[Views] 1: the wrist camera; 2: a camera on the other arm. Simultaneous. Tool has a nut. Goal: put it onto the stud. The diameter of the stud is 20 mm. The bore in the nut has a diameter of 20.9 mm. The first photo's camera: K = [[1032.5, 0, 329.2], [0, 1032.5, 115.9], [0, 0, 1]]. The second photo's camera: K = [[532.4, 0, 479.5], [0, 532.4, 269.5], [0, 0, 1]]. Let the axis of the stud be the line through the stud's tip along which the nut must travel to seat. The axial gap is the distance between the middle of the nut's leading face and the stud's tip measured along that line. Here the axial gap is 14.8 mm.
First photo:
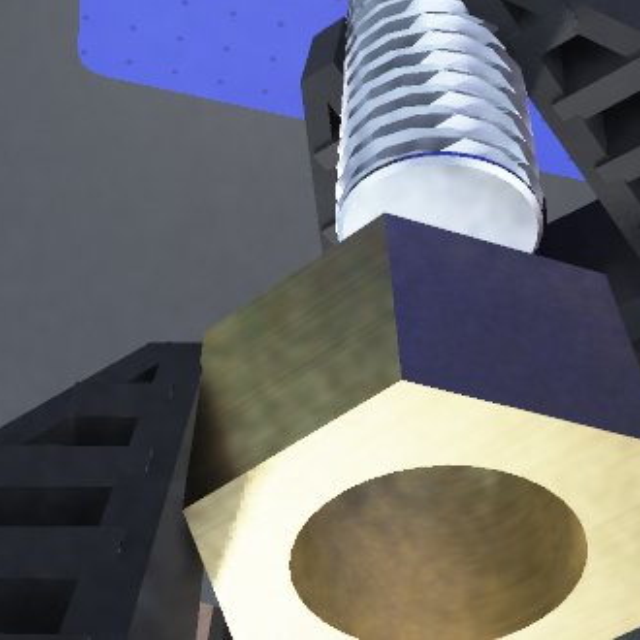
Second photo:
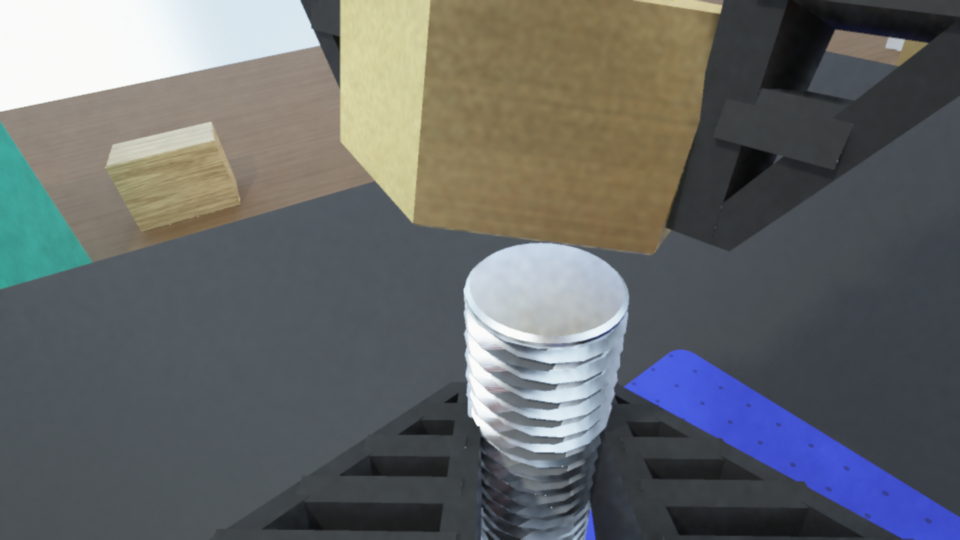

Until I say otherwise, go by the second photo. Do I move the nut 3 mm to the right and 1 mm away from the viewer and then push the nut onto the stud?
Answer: Not yet. Tilt the nut's back end 8 degrees to the left and 5 degrees toward the viewer, pivoting on its leading end. Then make that move, and guide it straight on.
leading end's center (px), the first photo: (416, 382)
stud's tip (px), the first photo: (439, 234)
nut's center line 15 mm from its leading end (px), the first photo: (435, 539)
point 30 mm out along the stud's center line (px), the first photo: (454, 545)
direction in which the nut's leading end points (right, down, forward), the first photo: [-0.02, -0.53, 0.85]
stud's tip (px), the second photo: (546, 284)
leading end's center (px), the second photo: (523, 169)
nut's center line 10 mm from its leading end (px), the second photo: (541, 66)
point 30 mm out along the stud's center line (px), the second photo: (566, 3)
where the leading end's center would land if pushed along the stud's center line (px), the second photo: (518, 285)
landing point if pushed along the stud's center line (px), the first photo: (413, 249)
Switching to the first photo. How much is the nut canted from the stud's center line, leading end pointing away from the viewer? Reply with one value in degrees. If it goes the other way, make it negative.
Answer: +9
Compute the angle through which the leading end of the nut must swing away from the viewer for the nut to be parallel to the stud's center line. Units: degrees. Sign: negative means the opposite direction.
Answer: -9
